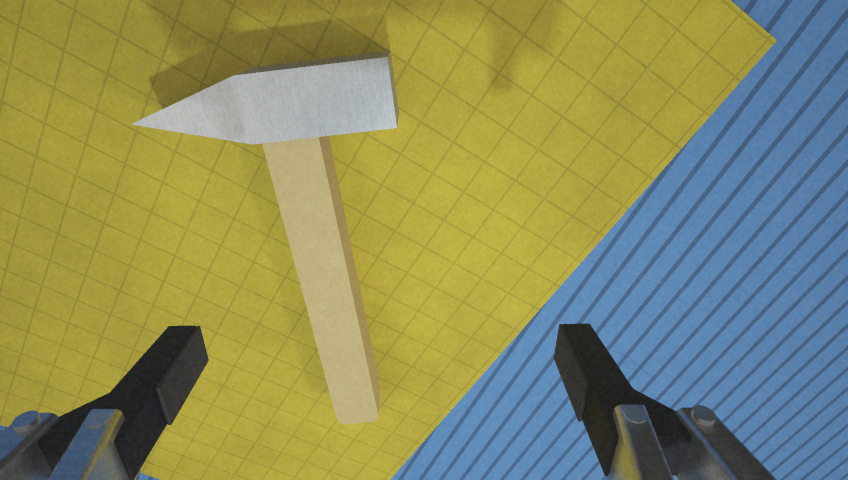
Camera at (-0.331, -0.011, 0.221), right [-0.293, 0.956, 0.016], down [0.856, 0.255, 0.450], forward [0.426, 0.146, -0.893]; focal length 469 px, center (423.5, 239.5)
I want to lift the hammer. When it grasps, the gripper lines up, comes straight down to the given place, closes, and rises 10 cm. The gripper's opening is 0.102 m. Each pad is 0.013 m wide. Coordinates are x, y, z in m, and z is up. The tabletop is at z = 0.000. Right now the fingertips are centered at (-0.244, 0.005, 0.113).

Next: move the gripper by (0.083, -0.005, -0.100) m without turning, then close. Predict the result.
It swings in the fingers, since they grip too far from its center of mass.
